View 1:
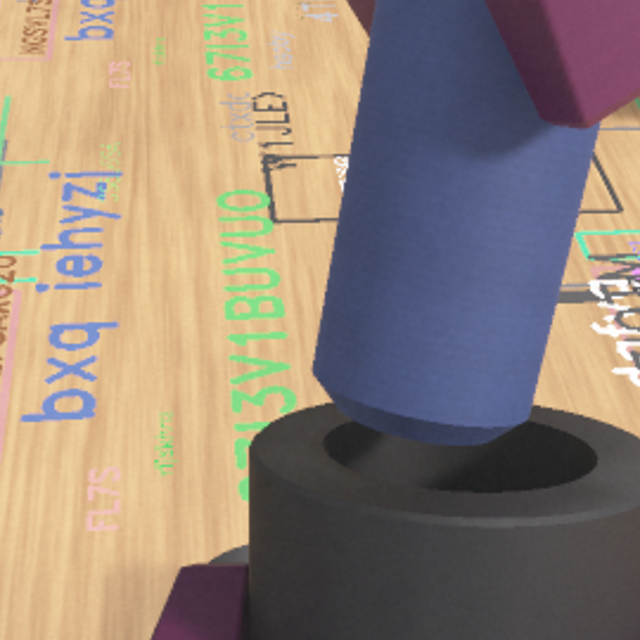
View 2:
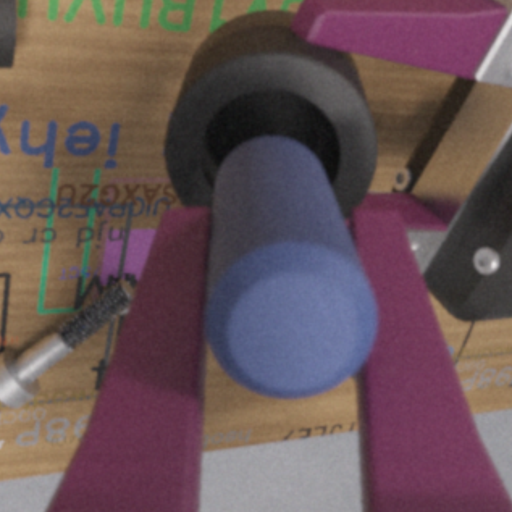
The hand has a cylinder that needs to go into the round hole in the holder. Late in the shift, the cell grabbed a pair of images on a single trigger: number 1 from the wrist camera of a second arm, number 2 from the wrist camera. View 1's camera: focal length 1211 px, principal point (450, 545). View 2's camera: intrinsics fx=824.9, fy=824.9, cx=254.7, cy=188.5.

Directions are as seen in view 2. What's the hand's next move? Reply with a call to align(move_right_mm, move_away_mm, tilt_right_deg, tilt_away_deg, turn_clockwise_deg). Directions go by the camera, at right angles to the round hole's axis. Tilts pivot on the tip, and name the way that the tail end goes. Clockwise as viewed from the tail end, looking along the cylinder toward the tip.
align(-0.1, -3.5, -3, 8, 0)
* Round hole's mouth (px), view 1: (460, 447)
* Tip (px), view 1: (415, 417)
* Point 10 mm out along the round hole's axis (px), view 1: (469, 306)
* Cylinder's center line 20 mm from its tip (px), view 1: (478, 118)
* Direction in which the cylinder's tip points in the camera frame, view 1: [-0.21, 0.91, 0.35]
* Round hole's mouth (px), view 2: (270, 156)
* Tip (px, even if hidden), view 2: (270, 186)
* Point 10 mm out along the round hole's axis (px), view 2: (269, 186)
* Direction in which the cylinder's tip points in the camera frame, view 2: [-0.03, -0.29, 0.96]
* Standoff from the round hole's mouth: 2.4 mm
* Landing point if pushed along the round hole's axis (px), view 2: (270, 179)
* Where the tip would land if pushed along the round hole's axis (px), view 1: (414, 450)
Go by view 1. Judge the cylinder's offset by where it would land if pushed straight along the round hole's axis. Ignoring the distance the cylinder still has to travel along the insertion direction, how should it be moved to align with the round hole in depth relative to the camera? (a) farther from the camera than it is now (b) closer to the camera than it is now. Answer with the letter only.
a
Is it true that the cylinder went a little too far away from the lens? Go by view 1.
No
